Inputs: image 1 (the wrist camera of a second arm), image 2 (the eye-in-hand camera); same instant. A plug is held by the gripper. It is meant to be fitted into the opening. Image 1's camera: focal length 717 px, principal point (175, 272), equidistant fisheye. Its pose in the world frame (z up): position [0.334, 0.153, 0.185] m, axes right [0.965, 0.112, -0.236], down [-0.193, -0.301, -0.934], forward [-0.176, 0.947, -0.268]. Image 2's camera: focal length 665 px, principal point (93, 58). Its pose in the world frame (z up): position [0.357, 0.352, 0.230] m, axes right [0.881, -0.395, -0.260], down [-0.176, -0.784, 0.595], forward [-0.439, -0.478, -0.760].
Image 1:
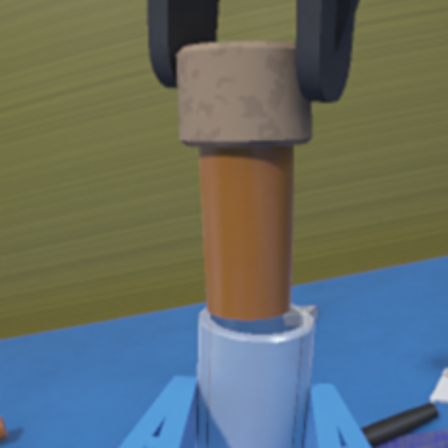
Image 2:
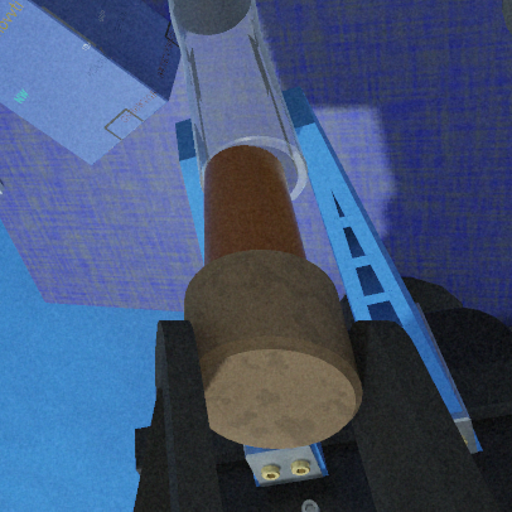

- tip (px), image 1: (248, 307)
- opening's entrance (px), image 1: (257, 316)
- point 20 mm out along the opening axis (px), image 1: (262, 199)
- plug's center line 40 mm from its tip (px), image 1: (244, 68)
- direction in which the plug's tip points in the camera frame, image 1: [0.03, 0.97, 0.22]
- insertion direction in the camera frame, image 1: [-0.01, 0.95, 0.30]
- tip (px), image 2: (243, 177)
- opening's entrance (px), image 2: (254, 179)
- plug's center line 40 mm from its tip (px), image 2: (269, 376)
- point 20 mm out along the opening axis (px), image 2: (275, 266)
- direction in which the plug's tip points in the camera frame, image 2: [0.11, -0.49, 0.87]
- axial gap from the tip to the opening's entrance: 0.8 mm
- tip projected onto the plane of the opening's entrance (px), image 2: (243, 174)
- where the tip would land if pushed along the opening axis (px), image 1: (248, 312)

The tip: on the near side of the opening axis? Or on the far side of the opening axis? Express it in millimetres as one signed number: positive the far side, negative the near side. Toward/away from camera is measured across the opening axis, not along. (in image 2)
-1.7

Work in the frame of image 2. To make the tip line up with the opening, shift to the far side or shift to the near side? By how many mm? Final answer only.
far side, 1.7 mm

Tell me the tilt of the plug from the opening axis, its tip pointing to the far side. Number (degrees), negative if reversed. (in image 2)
4

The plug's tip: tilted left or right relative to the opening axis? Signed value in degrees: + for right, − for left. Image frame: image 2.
3

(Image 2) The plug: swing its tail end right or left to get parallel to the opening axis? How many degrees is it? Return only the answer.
right, 3°

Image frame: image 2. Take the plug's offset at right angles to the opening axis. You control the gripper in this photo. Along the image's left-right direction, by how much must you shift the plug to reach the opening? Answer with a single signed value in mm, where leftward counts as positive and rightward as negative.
-1.7 mm

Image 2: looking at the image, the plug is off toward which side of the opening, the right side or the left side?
the left side
